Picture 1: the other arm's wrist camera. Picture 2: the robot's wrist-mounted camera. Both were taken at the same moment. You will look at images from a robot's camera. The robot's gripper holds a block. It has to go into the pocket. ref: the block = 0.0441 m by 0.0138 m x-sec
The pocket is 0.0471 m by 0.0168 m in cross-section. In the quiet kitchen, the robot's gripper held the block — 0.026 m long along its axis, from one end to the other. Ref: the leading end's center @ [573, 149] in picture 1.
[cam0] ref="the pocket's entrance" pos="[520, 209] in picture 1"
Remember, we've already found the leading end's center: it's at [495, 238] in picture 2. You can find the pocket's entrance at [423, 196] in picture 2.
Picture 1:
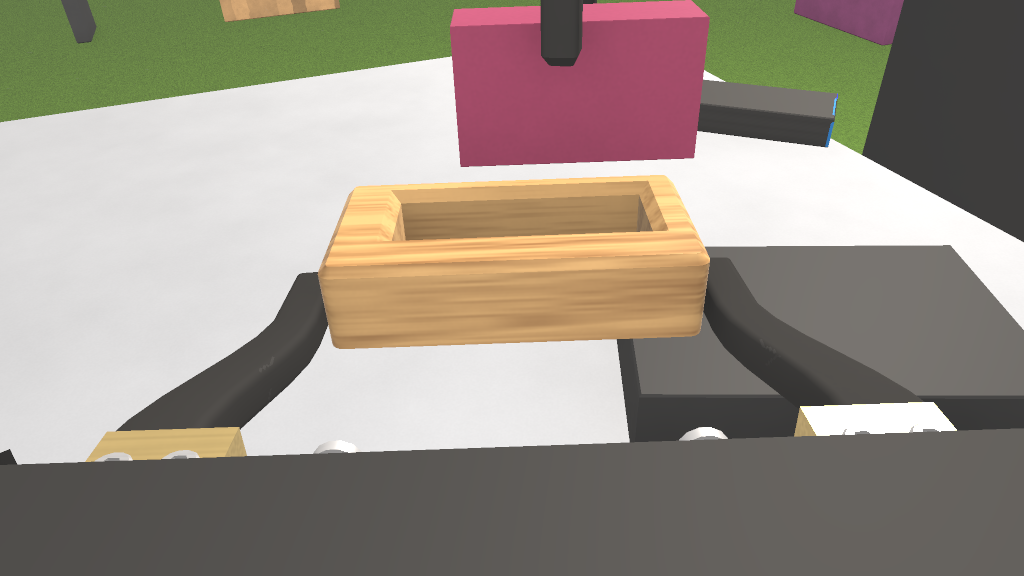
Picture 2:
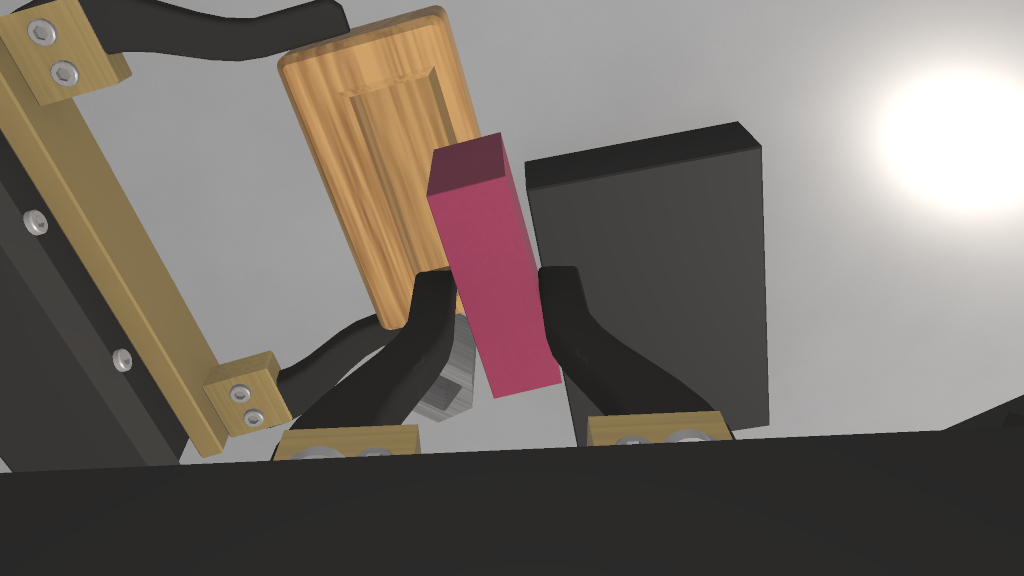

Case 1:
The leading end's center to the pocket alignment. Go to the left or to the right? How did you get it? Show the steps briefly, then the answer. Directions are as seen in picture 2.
Leading end at [495, 238], pocket at [423, 196]
Gap along the axis ≈ 6.2 mm
Pushed straight in, it lands at [494, 226]
Its miss has a component of 73.1 px to the right
Scale that way ≈ 4.61 px/mm
Offset = 73.1 / 4.61 = 15.9 mm
Answer: left
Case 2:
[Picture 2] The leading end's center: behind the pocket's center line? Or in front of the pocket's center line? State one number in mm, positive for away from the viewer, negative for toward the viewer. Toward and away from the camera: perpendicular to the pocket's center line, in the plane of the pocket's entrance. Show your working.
Picture 2: leading end at [495, 238], pocket at [423, 196]
Picture 1: leading end at [573, 149], pocket at [520, 209]
Let g be the gap along the axis, d the offset away from picture 2's camera, and s the offset to the right in picture 2
s ≈ 15.9 mm
In picture 2 it looks 5.9 mm out along the axis: 0.37 g + 0.92 d - 0.13 s = 5.9
In picture 1 it looks 11.4 mm out along the axis: 0.89 g - 0.14 d + 0.43 s = 11.4
Solving: g = 6.1 mm, d = 6.2 mm
Answer: 6.2
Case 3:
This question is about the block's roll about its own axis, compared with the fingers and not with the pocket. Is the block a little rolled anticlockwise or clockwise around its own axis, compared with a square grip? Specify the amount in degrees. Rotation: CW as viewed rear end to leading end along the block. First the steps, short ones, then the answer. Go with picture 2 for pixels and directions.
Across its leading end, its midline runs from [464, 246] to [527, 230]
Square in the fingers, that would run from [463, 239] to [528, 236]
So it's rolled about 13° anticlockwise
Answer: anticlockwise, 13 degrees
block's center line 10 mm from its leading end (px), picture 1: [574, 99]
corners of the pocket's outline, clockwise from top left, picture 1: [399, 194], [639, 185], [655, 225], [389, 235]
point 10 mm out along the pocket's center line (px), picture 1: [519, 158]
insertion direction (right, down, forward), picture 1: [0.03, 0.84, 0.54]
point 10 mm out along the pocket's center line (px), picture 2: [420, 214]
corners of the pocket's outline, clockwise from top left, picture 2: [347, 100], [427, 78], [489, 280], [419, 297]
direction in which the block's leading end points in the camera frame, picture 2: [-0.05, -0.48, 0.88]
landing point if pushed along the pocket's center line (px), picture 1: [573, 177]
